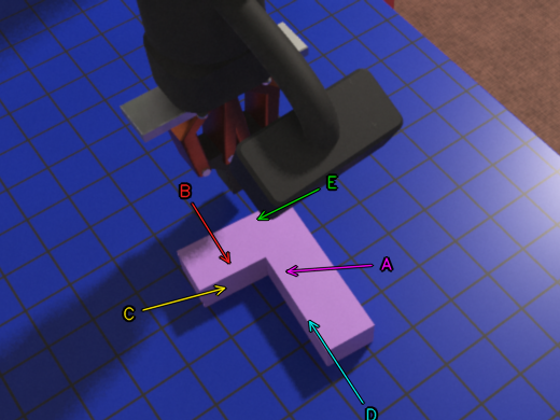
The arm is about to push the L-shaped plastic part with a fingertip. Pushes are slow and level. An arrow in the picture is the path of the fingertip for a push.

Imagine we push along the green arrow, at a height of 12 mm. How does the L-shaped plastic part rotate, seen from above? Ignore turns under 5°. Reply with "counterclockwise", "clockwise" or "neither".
counterclockwise
